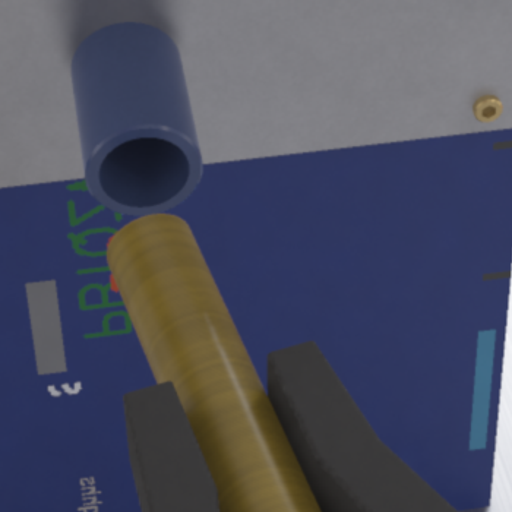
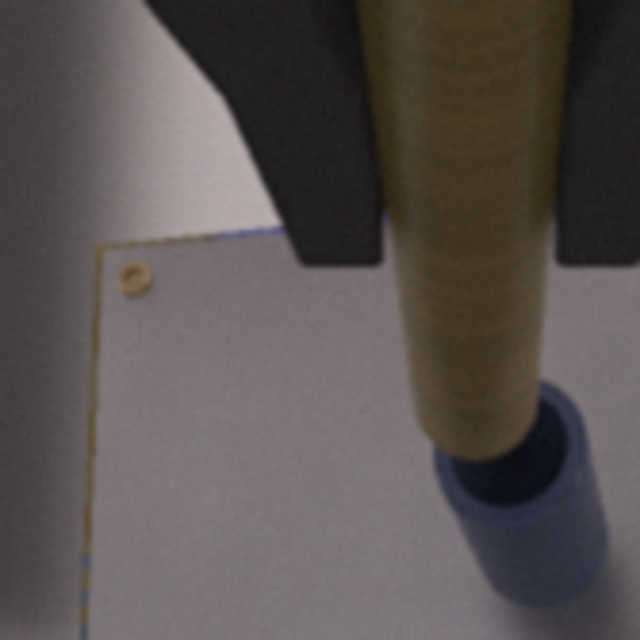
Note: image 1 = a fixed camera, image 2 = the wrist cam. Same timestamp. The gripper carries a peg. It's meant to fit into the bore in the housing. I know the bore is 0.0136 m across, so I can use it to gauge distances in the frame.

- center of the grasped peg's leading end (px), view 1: [149, 246]
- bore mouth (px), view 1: [144, 172]
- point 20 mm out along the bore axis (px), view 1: [159, 263]
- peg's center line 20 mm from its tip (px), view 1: [192, 346]
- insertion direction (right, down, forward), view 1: [-0.15, -0.65, 0.75]
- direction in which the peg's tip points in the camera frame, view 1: [-0.33, -0.66, 0.67]
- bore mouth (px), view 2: [508, 448]
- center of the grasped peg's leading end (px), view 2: [474, 396]
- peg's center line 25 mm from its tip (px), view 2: [471, 256]
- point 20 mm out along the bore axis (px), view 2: [474, 351]
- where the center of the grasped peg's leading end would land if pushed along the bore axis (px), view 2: [499, 463]
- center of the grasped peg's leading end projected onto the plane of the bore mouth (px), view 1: [138, 181]
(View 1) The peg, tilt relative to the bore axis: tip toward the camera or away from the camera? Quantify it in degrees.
toward, 5 deg
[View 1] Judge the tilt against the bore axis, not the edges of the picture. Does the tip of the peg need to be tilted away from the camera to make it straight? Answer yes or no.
yes
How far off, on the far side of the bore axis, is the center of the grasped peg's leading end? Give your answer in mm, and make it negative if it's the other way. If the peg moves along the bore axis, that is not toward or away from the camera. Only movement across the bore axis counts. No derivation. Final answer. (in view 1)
1.5
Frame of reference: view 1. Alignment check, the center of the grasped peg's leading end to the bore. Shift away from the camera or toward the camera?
toward
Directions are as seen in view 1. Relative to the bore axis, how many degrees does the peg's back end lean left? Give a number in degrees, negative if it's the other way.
-10
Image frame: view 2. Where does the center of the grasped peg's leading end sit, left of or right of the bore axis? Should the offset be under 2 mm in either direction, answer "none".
none
